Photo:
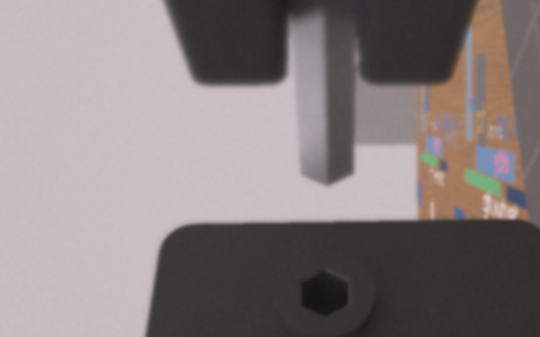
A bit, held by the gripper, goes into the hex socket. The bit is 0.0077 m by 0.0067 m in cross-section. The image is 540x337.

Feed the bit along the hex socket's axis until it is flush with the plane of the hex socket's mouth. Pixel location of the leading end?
[327, 277]

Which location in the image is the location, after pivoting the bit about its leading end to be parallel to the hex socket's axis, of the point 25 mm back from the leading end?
[326, 9]

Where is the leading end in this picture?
[327, 165]

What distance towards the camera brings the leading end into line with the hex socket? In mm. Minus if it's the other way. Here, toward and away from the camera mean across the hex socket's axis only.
2.6

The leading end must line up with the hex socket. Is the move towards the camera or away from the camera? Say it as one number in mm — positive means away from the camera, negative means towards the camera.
-2.6

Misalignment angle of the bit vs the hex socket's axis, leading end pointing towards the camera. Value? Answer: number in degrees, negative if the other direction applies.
-1

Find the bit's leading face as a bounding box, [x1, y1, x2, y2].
[304, 146, 350, 184]

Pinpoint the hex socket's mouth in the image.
[325, 292]

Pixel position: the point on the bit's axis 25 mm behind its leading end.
[323, 11]
